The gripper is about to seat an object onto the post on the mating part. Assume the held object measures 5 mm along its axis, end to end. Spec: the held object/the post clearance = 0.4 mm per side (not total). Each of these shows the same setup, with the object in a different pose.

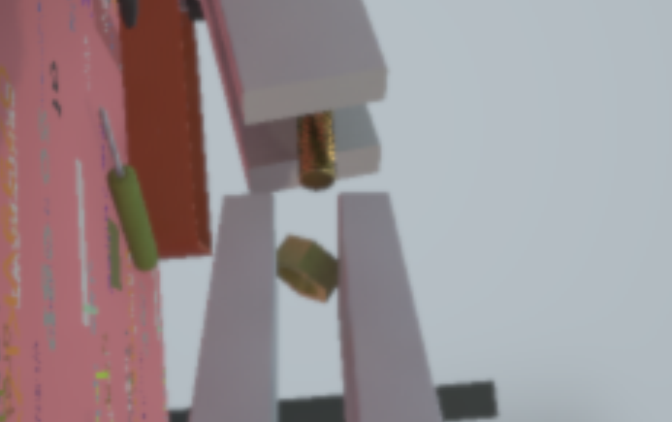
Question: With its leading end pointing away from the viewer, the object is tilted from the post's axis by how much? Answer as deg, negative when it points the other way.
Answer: -9
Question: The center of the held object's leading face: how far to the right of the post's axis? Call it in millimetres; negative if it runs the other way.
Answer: -0.6
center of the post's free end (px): (317, 181)
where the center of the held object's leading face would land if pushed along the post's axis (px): (314, 201)

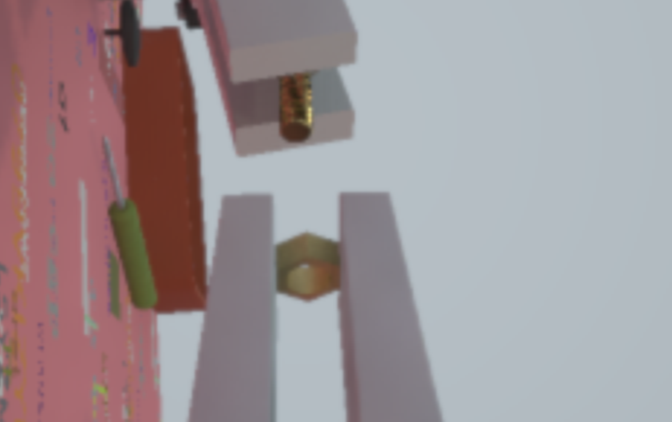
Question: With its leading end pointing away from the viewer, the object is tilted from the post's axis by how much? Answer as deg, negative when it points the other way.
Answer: 0
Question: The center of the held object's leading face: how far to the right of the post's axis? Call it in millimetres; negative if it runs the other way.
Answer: +1.2
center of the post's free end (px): (295, 132)
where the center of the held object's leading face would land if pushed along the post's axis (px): (302, 116)

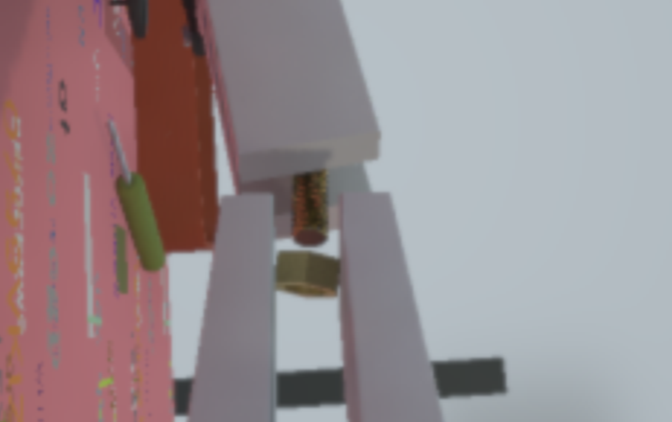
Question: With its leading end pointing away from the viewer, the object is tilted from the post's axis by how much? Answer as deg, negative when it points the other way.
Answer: -18
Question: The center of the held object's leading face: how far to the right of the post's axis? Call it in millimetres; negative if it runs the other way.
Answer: 0.0
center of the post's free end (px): (309, 239)
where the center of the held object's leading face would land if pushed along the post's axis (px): (309, 226)

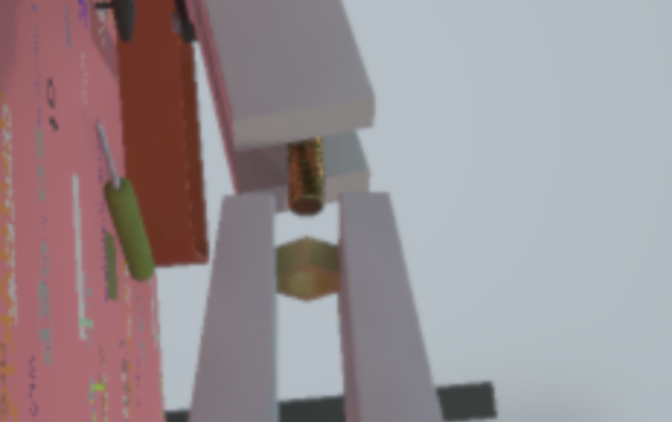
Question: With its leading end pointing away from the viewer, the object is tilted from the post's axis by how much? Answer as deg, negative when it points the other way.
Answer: 0
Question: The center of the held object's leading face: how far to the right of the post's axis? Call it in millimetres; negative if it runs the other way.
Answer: -0.1
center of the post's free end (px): (306, 207)
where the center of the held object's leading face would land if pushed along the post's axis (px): (305, 208)

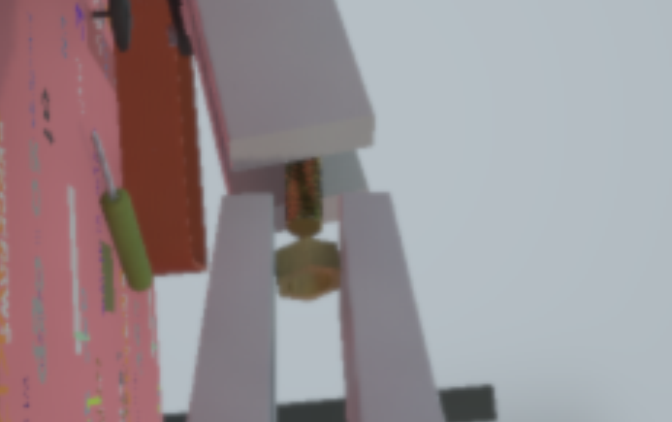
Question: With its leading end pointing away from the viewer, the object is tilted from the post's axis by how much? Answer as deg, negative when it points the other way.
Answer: -2
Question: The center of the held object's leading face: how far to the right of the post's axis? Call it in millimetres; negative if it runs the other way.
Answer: -0.1
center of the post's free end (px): (304, 228)
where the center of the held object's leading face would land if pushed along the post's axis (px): (304, 234)

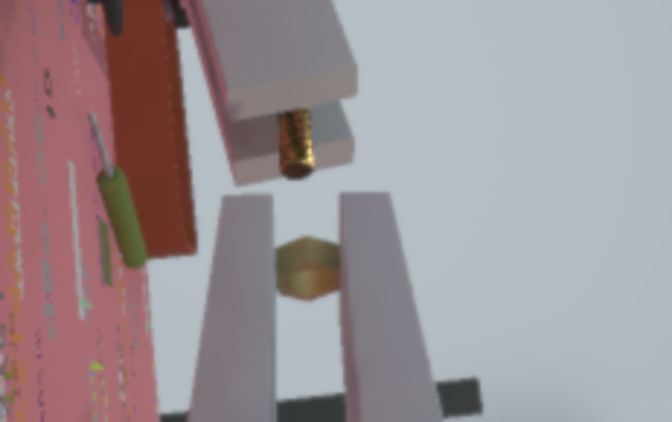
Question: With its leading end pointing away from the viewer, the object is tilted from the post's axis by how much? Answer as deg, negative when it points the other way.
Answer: 0
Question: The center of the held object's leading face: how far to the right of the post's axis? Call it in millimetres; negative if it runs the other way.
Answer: +0.8
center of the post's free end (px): (296, 171)
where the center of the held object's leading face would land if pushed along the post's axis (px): (299, 143)
